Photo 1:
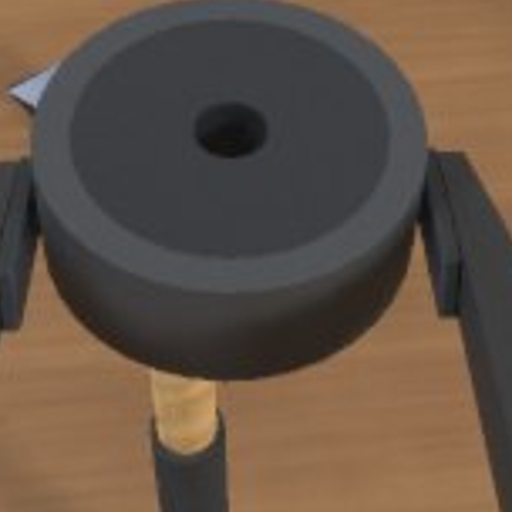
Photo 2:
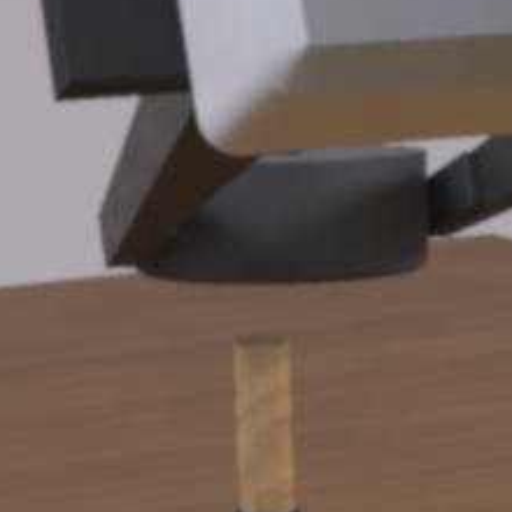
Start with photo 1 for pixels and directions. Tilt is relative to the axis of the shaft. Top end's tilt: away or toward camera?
away
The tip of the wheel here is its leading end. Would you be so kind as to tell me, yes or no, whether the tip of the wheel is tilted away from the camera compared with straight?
No
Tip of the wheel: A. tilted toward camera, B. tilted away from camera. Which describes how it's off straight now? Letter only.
A
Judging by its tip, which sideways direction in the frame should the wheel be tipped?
Right
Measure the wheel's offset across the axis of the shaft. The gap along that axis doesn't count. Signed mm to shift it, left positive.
6.6 mm
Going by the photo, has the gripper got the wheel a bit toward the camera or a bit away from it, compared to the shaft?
A bit away from the camera, 7.5 mm.
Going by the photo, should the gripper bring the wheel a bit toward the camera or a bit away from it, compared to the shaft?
A bit toward the camera, 7.5 mm.
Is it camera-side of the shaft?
No.
